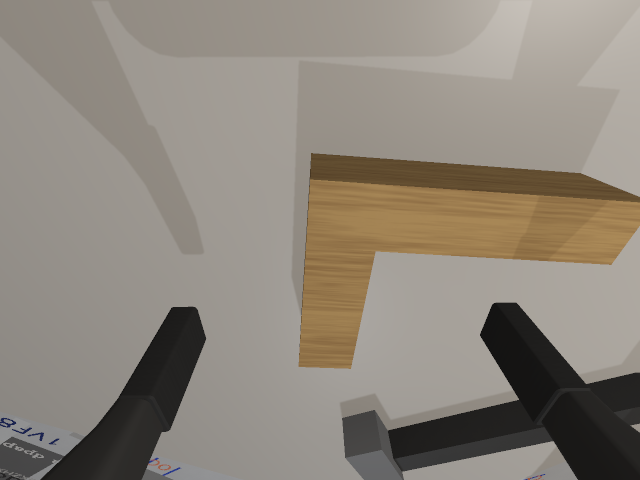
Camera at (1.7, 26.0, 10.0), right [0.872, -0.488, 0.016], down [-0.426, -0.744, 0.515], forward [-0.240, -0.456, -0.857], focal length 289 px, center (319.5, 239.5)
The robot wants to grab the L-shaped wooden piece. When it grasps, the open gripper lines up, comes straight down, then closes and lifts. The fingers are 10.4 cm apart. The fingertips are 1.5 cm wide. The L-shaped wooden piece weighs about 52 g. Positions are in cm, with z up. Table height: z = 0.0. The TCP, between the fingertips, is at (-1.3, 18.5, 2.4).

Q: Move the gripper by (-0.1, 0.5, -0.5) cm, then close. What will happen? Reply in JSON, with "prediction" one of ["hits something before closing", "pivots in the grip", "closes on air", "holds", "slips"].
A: {"prediction": "holds"}
